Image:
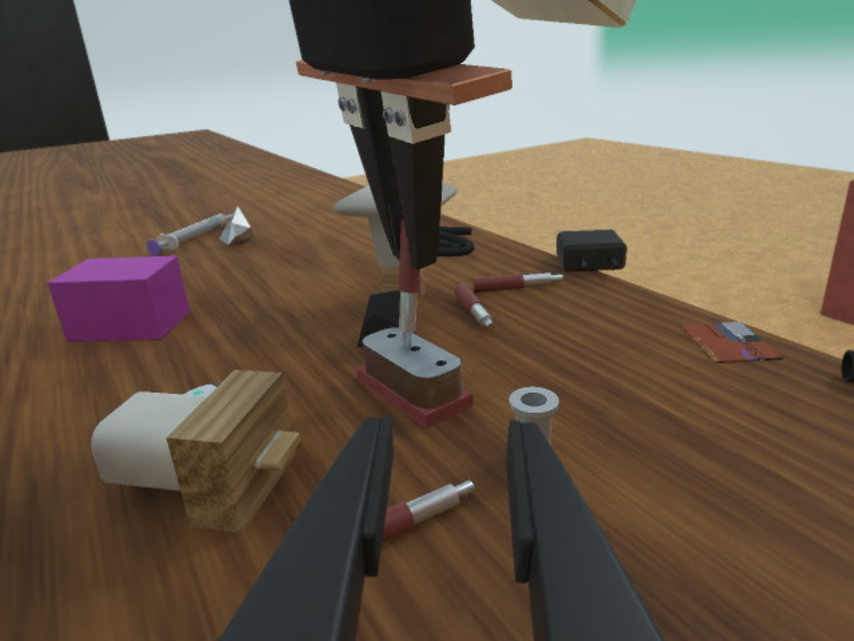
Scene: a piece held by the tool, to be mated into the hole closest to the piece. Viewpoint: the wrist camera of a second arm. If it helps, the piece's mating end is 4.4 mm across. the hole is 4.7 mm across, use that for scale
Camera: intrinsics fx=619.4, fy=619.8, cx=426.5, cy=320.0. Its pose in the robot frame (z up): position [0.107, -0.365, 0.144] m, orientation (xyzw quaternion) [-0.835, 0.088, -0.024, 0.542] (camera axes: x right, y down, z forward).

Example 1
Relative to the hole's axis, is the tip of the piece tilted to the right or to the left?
Left
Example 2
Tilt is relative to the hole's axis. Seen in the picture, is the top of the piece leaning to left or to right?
right
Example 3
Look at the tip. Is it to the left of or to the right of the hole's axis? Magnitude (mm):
3.6 mm left
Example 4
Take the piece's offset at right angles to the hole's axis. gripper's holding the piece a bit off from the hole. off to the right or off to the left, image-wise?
to the left
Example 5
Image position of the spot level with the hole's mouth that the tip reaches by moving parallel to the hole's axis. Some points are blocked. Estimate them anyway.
(406, 346)
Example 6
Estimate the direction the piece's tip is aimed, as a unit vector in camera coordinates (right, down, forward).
[-0.05, 0.96, 0.27]
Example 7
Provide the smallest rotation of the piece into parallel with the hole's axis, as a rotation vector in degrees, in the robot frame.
[8, -7, 0]
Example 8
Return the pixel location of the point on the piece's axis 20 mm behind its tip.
(408, 301)
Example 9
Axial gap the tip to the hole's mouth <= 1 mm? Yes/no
Yes
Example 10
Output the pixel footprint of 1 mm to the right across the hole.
2.3
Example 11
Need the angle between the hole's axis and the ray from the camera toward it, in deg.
63
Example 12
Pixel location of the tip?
(406, 345)
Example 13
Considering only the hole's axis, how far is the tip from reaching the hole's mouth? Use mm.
0.5 mm
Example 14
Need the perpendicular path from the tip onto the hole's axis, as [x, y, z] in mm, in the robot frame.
[3.3, -2.6, 0.0]
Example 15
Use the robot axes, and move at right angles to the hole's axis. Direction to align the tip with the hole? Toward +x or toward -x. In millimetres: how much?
3.3 mm +x
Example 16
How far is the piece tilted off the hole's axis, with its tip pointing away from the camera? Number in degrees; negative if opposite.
-9
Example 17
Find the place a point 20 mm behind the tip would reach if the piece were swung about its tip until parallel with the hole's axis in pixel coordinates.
(403, 304)
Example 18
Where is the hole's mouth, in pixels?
(414, 348)
